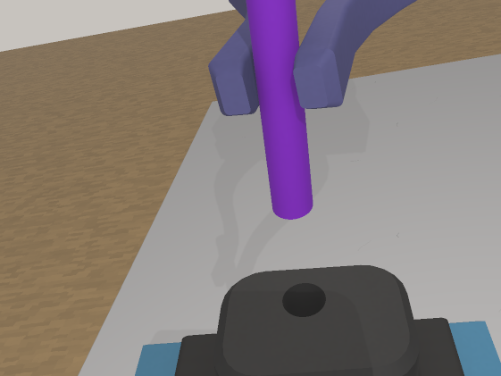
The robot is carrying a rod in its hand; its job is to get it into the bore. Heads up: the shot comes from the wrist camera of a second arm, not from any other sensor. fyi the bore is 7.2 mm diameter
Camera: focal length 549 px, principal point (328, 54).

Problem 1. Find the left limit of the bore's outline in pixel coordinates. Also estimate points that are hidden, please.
(282, 301)

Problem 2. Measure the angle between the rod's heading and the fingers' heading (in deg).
92 degrees

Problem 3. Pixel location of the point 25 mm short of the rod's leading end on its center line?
(275, 46)

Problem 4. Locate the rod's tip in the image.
(292, 205)

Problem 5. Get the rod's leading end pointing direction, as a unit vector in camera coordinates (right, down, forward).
[0.06, 0.90, 0.42]

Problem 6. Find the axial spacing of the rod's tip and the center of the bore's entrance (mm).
22.2 mm

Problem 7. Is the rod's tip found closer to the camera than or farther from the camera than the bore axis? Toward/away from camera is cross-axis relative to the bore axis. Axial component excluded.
closer

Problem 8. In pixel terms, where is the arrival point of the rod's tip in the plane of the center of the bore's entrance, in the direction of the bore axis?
(299, 321)

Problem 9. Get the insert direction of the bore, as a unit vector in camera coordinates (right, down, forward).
[0.03, 0.93, 0.36]

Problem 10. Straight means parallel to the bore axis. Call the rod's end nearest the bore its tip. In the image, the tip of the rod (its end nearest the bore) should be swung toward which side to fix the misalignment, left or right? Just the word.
left

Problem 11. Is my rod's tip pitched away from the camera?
Yes.

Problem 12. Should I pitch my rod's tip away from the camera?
No.

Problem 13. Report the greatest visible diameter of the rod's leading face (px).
41 px

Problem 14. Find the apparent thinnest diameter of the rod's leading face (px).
27 px

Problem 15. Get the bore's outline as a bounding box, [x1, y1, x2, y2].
[282, 283, 325, 317]

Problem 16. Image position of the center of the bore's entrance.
(304, 299)

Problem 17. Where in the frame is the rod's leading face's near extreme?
(293, 219)

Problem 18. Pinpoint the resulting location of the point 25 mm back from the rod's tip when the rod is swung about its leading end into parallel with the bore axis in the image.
(282, 41)

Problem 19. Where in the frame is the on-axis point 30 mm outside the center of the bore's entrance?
(295, 141)
